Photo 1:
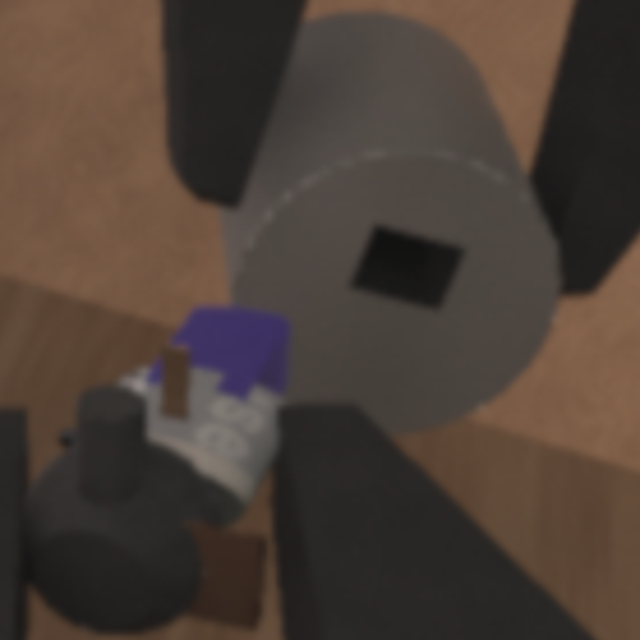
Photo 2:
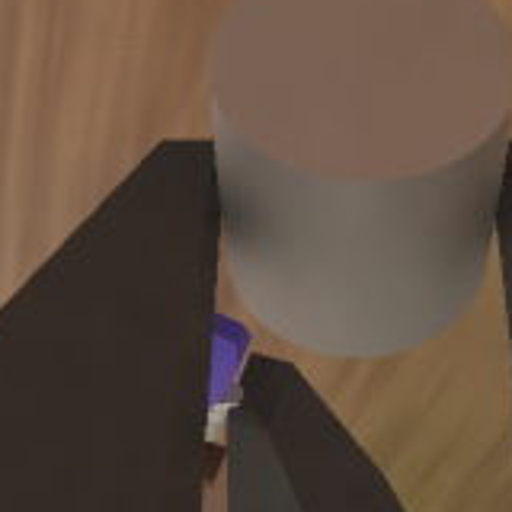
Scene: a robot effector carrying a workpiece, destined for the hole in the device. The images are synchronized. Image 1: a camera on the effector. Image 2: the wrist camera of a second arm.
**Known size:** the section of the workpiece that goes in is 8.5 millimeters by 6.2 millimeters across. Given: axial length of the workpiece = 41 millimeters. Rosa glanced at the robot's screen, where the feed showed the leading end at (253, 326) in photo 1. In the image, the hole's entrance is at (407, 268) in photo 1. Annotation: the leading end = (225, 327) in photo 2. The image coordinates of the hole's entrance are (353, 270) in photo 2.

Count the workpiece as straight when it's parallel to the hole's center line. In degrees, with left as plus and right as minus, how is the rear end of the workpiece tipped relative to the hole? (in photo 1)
+19°
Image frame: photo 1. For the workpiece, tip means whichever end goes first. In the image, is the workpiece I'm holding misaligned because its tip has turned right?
Yes
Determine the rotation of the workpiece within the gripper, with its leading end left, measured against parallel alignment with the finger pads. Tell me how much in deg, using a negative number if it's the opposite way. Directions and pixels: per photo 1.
-20
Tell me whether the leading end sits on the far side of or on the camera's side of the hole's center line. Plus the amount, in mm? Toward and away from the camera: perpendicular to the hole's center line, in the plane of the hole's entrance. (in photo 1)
camera's side, 7 mm
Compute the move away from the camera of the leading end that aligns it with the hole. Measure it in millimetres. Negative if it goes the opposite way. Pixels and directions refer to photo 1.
7
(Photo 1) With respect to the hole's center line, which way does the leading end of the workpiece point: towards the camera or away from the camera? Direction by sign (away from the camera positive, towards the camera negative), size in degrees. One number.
10
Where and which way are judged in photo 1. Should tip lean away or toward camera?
toward
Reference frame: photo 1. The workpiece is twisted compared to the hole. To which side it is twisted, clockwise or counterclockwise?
Counterclockwise
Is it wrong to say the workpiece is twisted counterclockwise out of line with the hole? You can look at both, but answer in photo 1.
No
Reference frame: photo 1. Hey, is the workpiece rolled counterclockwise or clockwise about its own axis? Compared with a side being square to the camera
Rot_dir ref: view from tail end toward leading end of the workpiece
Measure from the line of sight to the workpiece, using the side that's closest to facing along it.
counterclockwise
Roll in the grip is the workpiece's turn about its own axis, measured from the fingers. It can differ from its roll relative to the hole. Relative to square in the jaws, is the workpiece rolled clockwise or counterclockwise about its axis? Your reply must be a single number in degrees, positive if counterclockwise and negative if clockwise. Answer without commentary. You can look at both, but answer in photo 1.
-1
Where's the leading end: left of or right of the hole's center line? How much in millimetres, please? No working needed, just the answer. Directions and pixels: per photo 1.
left, 15 mm
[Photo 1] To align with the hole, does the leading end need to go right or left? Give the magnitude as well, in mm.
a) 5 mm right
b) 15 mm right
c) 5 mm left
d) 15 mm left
b
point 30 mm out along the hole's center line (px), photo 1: (458, 449)
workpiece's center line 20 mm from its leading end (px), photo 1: (184, 436)
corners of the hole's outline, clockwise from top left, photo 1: (374, 223), (467, 248), (439, 311), (348, 287)
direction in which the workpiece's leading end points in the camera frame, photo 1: [0.36, -0.42, 0.83]
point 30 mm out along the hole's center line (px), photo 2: (349, 389)
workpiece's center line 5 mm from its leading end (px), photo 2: (214, 344)
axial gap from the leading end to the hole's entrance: 16 mm
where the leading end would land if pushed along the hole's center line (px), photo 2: (218, 260)
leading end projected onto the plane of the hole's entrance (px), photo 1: (240, 238)
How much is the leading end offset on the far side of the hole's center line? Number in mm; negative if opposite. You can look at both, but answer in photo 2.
2
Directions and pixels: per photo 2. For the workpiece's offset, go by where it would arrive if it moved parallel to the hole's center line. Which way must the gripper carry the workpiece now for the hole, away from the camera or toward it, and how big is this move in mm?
Toward the camera, 2 mm.
